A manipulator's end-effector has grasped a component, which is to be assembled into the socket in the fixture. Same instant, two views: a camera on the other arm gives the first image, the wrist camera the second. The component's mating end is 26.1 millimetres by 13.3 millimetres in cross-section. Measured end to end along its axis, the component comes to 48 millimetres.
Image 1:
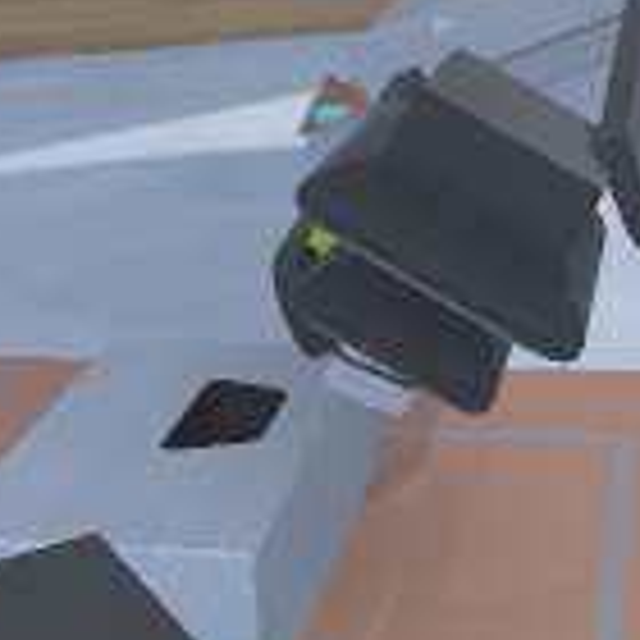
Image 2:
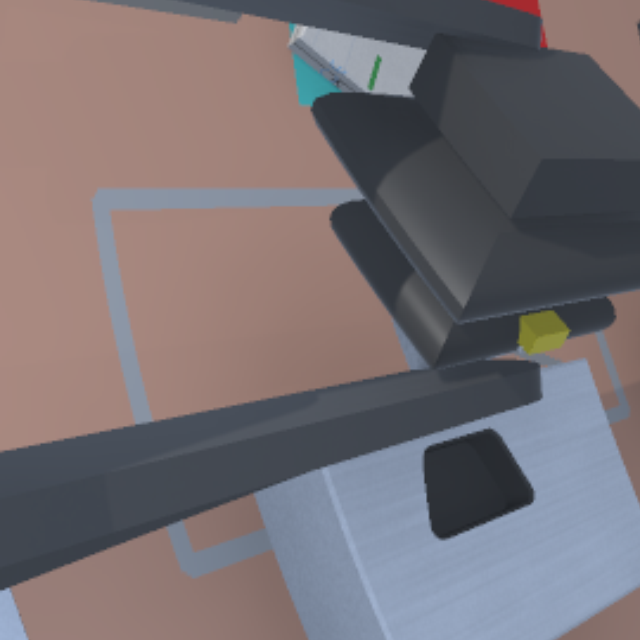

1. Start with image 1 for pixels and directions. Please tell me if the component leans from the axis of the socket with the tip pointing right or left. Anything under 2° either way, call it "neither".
Left
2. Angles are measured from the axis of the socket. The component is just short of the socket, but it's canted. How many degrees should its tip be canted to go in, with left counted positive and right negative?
-30°
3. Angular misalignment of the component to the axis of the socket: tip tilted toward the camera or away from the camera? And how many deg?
Away, 6°
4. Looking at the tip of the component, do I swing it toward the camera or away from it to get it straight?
Toward
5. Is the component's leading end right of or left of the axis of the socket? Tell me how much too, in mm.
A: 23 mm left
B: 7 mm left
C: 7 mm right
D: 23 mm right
D
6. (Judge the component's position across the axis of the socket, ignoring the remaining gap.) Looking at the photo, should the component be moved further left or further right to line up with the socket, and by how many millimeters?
Further left, 23 mm
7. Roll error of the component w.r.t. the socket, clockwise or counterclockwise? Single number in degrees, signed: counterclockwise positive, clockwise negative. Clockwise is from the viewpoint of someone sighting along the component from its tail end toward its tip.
0
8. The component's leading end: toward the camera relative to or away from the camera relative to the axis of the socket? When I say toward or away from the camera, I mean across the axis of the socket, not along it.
Toward
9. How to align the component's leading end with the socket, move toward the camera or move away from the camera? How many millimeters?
Away, 5 mm
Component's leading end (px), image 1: x=374, y=376
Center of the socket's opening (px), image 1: x=229, y=414
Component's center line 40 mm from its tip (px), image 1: x=499, y=158
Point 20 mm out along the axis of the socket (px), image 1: x=221, y=292
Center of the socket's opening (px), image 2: x=474, y=479
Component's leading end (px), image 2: x=447, y=337
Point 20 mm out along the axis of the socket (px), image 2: x=549, y=451
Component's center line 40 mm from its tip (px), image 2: x=543, y=142
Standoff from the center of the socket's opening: 6 mm
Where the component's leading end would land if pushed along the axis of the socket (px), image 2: x=425, y=348
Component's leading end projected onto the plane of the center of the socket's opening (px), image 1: x=376, y=415
